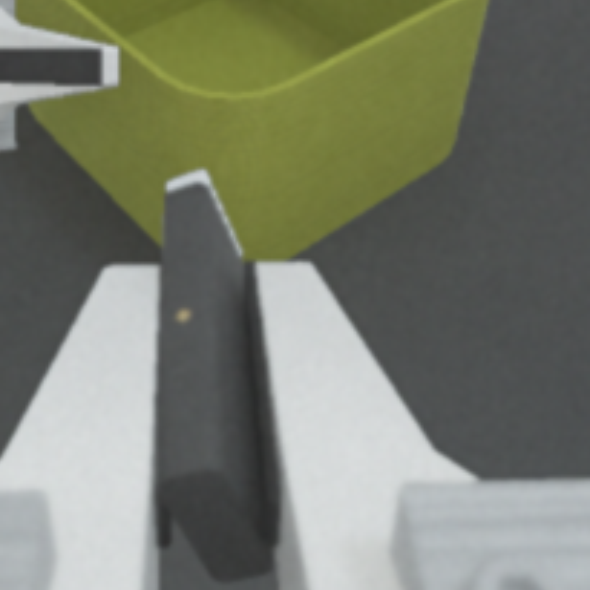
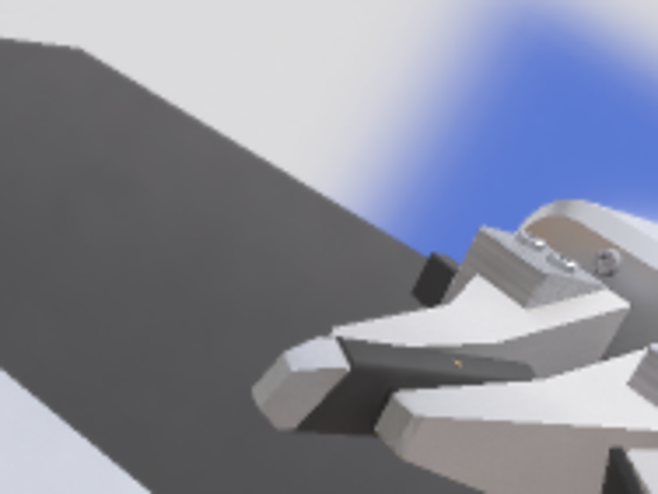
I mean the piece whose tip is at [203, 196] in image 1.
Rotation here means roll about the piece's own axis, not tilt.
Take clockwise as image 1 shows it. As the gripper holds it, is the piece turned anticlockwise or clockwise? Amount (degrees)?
anticlockwise, 19 deg
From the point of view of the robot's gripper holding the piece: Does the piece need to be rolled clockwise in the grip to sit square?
yes
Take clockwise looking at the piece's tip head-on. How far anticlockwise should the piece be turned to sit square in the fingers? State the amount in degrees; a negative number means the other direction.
19
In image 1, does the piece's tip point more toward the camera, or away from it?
away
